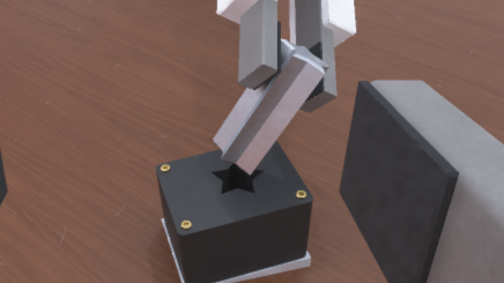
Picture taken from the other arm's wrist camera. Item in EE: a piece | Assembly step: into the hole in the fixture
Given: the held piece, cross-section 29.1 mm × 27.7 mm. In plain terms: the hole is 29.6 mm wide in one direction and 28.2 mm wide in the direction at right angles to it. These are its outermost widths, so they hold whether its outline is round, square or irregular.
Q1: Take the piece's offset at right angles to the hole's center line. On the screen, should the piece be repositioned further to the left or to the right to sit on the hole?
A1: It should be repositioned further to the right.
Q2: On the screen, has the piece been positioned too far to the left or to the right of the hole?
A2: It has been positioned too far to the left.
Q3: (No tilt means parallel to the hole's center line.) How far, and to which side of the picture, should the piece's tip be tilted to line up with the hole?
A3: 33° to the right
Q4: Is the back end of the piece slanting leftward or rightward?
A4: It slants rightward.
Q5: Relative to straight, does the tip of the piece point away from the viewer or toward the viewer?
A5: toward
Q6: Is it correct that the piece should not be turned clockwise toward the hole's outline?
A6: Yes
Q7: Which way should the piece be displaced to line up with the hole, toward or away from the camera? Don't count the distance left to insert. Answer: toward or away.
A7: toward
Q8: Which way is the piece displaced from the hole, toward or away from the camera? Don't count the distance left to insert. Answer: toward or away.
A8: away
